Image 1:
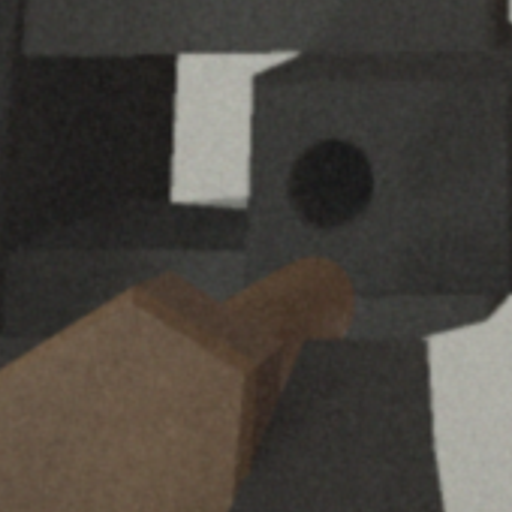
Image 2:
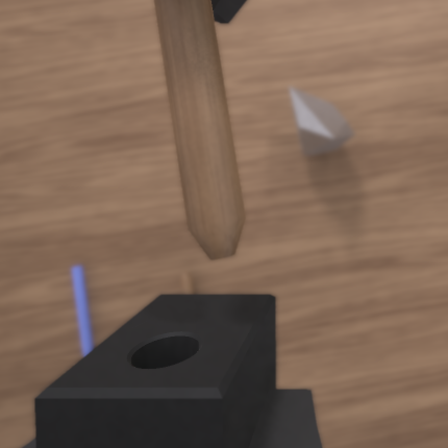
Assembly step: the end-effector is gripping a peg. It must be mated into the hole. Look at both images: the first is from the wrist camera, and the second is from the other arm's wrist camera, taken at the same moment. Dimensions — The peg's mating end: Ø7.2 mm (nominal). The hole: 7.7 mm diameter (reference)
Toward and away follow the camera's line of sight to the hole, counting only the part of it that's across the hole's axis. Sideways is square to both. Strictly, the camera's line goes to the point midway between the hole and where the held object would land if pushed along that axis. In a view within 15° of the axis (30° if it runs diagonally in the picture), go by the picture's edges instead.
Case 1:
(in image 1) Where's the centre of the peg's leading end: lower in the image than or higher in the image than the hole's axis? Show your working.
Tip at [318, 299], hole at [331, 184]
Gap along the axis ≈ 10.6 mm
Pushed straight in, it lands at [358, 257]
Its miss has a component of 71.9 px down in the image
Scale that way ≈ 11.66 px/mm
Offset = 71.9 / 11.66 = 6.2 mm
Answer: lower

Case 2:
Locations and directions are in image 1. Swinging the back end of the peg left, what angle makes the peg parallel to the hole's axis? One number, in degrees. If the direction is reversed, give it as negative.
7

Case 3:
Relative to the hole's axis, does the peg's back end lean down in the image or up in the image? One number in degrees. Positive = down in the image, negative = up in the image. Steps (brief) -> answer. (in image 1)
Tip at [318, 299]
30 mm back along its center line: [220, 376]
If it were straight, that would be at [141, 489]
The difference has a component of 108.3 px up in the image
At about 18.96 px/mm, that's 108.3 / 18.96 = 5.7 mm
Its back end leans asin(5.7 / 30) = 11° that way, so its tip points down in the image
Answer: -11

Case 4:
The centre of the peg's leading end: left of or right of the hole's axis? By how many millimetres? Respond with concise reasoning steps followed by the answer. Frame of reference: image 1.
Tip at [318, 299], hole at [331, 184]
Gap along the axis ≈ 10.6 mm
Pushed straight in, it lands at [358, 257]
Its miss has a component of 29.9 px right
Scale that way ≈ 10.67 px/mm
Offset = 29.9 / 10.67 = 2.8 mm
Answer: right, 2.8 mm

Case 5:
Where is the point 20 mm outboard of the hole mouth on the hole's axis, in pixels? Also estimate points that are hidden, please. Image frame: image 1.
[244, 255]

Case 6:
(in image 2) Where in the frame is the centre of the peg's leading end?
[222, 257]

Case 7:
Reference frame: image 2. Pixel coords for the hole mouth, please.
[166, 348]

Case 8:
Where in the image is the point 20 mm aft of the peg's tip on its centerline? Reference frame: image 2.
[199, 106]

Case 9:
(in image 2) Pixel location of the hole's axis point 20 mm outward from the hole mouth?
[162, 187]

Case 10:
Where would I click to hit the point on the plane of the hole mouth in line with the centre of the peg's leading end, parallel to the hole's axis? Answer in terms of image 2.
[224, 337]
